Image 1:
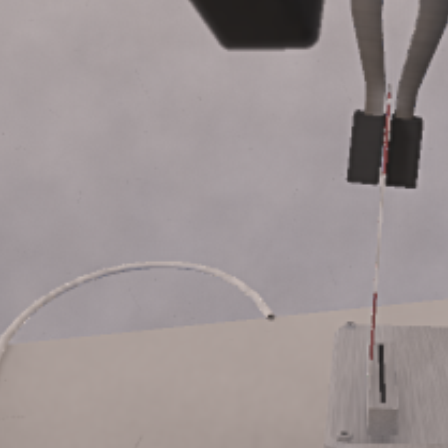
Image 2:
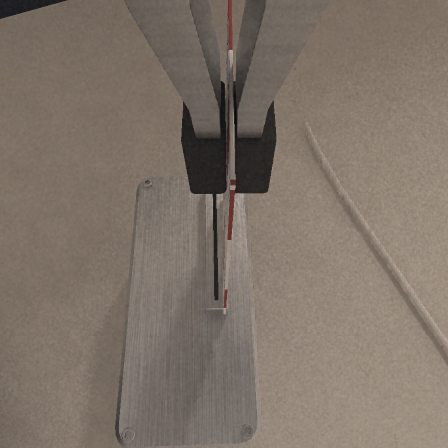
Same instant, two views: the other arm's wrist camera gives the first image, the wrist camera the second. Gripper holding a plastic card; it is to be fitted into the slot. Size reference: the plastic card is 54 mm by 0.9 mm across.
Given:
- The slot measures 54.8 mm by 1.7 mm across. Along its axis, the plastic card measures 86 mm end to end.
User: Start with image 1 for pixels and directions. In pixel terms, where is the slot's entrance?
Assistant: [381, 371]
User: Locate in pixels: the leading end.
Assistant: [370, 359]
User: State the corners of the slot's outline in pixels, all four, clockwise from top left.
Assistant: [378, 344], [383, 345], [386, 402], [380, 402]
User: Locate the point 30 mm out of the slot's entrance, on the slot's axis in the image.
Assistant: [388, 278]
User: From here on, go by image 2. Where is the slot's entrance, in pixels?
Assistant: [215, 237]
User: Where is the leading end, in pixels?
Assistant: [224, 249]
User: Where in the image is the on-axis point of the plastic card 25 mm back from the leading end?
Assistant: [225, 220]
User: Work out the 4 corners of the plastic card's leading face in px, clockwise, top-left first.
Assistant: [222, 197], [225, 197], [225, 310], [223, 310]
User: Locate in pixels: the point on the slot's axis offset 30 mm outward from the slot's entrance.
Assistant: [215, 199]
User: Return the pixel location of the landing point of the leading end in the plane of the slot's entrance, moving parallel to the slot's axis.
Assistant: [224, 251]
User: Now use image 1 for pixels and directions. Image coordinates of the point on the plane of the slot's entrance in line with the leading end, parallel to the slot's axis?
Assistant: [370, 364]
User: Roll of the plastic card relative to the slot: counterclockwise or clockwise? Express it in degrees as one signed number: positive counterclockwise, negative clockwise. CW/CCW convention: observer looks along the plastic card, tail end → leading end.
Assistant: -1
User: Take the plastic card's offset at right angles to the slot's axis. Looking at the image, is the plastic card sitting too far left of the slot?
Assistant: Yes
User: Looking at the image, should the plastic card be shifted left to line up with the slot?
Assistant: No
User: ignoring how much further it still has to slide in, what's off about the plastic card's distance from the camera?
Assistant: it's too far
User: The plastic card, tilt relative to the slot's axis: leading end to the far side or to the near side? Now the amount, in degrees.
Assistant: 0°
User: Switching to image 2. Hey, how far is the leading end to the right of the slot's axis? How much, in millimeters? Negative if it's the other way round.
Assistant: 3.8
